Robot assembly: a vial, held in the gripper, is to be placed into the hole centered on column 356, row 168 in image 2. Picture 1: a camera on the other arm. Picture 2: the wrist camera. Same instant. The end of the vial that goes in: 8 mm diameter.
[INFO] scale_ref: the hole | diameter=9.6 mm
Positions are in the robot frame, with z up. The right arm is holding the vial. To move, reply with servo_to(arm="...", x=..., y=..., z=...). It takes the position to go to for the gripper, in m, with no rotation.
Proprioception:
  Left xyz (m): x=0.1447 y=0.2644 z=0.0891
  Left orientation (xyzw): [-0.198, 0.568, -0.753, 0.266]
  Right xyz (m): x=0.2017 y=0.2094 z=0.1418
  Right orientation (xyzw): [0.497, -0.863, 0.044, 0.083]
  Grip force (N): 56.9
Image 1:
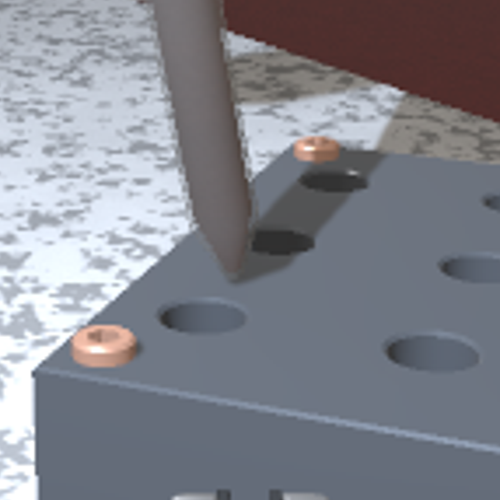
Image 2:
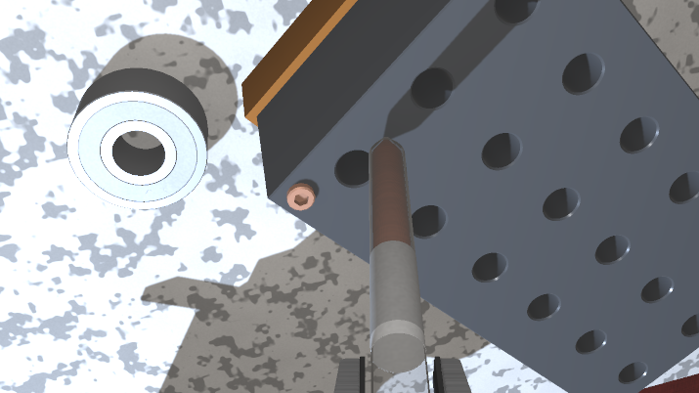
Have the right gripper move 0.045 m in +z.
servo_to(arm="right", x=0.2017, y=0.2094, z=0.1868)
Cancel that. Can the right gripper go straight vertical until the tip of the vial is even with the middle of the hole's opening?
servo_to(arm="right", x=0.2017, y=0.2094, z=0.1409)
